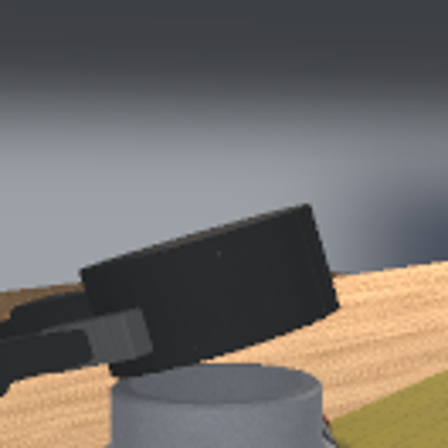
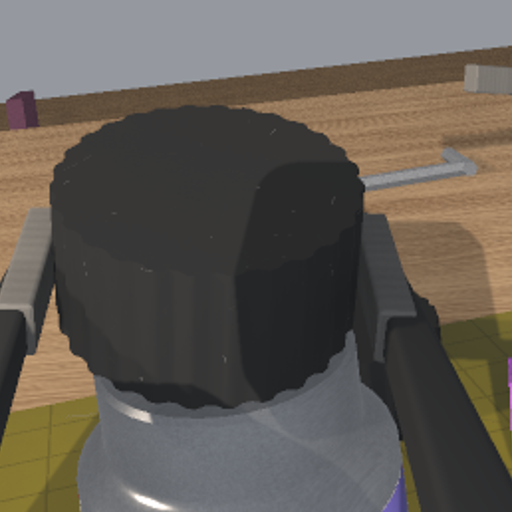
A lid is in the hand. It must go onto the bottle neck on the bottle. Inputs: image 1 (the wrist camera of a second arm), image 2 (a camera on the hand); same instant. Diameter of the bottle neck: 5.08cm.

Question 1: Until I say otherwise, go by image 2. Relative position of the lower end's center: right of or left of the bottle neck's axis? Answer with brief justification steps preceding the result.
Lower end at (205, 293), bottle neck at (223, 345)
Gap along the axis ≈ 10.2 mm
Pushed straight on, it lands at (212, 343)
Its miss has a component of 10.7 px left
Scale that way ≈ 5.15 px/mm
Offset = 10.7 / 5.15 = 2.1 mm
So: Left
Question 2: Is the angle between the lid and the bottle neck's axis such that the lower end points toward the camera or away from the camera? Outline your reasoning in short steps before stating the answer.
If it were straight, the lid would be seen about 66° from end-on
It's seen about 51° from end-on
Its rear end leans 66 - 51 = 15° toward the camera, so its lower end points away from the camera
So: Away
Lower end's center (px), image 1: (227, 340)
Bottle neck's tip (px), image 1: (218, 382)
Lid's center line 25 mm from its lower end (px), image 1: (197, 241)
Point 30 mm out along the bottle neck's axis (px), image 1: (218, 259)
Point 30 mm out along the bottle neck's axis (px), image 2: (203, 195)
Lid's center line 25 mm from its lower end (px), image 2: (207, 182)
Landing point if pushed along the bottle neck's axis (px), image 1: (227, 381)
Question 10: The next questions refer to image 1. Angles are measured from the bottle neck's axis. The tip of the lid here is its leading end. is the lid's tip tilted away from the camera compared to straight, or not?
no
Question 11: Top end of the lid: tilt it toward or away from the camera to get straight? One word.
toward
